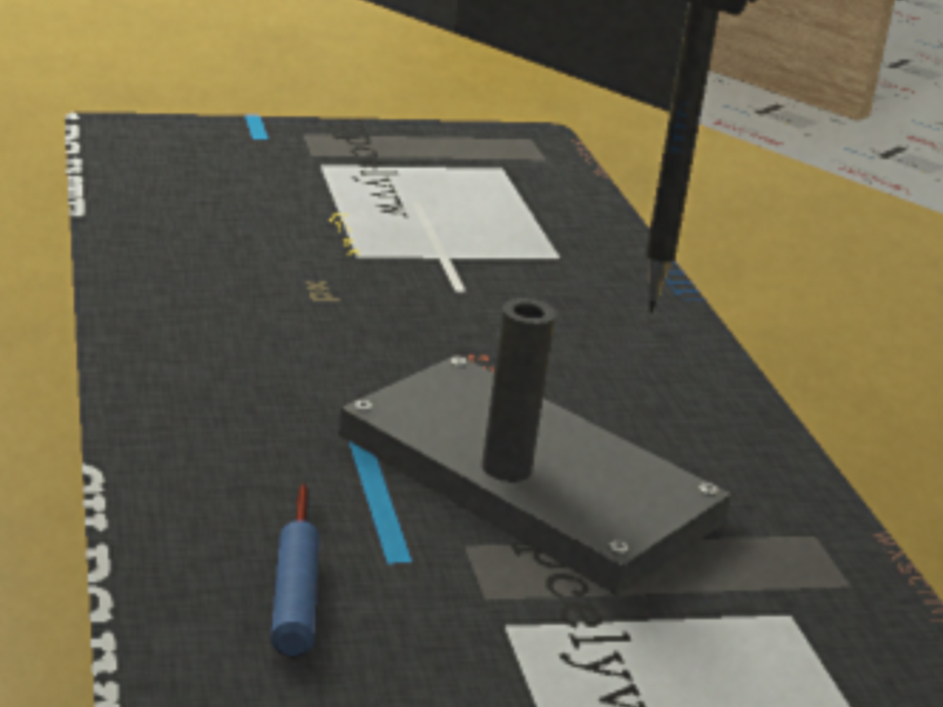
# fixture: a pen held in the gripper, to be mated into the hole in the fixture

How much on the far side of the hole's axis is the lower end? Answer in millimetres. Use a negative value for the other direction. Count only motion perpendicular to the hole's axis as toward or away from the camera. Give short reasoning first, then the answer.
Lower end at [650, 313], hole at [529, 310]
Gap along the axis ≈ 12.2 mm
Pushed straight in, it lands at [644, 349]
Its miss has a component of 18.9 px nearer to the camera
Scale that way ≈ 1.41 px/mm
Offset = 18.9 / 1.41 = 13.4 mm
So: -13.4
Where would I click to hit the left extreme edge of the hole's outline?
[513, 308]
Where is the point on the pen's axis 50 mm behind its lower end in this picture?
[676, 163]
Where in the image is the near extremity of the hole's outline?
[527, 317]
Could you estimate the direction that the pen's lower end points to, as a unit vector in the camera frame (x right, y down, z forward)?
[-0.09, 0.92, 0.38]
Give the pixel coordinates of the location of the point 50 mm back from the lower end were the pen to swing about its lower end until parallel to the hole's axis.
[676, 163]
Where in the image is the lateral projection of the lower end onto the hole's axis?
[534, 276]
